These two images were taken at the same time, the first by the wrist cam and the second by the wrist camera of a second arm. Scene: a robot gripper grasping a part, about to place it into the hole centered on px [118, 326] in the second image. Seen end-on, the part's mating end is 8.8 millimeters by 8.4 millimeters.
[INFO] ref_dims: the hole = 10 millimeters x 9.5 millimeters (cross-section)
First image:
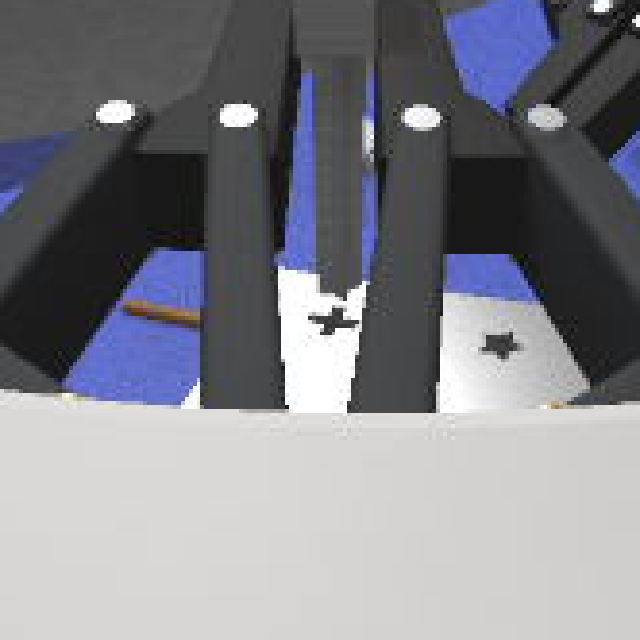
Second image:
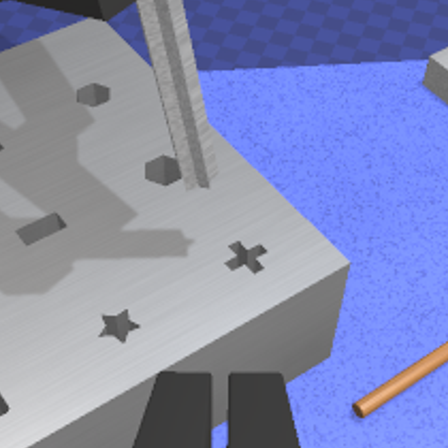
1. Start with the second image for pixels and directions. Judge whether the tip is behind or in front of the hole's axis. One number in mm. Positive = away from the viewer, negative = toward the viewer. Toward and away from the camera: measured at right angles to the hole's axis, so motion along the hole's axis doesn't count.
+24.9
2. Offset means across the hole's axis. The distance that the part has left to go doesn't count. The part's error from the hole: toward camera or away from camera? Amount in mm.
Away from camera, 24.9 mm.
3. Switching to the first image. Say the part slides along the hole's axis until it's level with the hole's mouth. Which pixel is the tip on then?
(341, 359)
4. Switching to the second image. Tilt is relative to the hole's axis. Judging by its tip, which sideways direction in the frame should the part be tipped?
Left
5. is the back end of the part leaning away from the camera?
yes
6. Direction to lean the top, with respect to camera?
Toward the camera.
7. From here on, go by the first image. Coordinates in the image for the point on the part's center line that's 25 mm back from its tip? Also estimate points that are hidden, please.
(337, 189)
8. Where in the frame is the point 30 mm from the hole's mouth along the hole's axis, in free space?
(508, 224)
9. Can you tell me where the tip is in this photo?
(338, 285)
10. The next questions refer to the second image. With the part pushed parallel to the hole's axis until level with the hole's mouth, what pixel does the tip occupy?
(200, 237)
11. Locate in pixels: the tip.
(199, 179)
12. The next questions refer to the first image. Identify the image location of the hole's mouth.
(500, 345)
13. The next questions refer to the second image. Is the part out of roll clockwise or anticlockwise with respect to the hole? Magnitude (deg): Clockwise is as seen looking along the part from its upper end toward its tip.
16° anticlockwise
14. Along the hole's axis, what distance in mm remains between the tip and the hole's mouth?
19.0 mm
